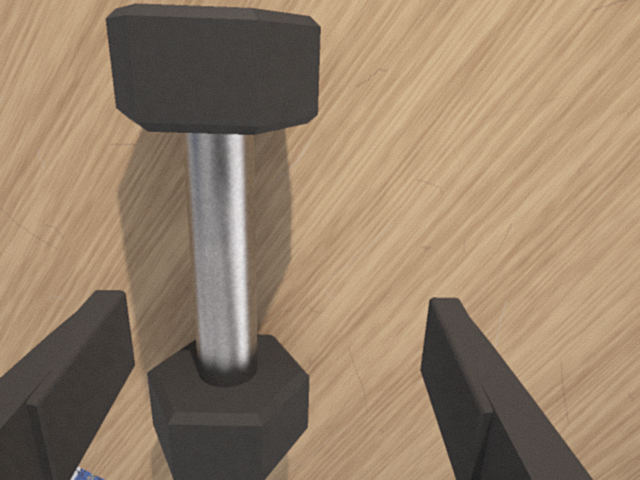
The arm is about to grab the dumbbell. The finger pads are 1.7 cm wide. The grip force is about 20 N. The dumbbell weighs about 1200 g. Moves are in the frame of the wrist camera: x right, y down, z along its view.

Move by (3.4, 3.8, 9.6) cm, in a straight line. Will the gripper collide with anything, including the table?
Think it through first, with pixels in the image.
Path of the gripper's tip: (278, 332) to (376, 377)
Height above the table: 10.0 cm to 2.5 cm
After 8.3 cm, a finger hits the dumbbell at (252, 414).
Answer: Yes.

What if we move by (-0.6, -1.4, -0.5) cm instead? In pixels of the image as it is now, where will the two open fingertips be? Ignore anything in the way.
(96, 269) and (403, 276)

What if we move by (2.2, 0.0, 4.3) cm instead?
(252, 303) and (462, 307)
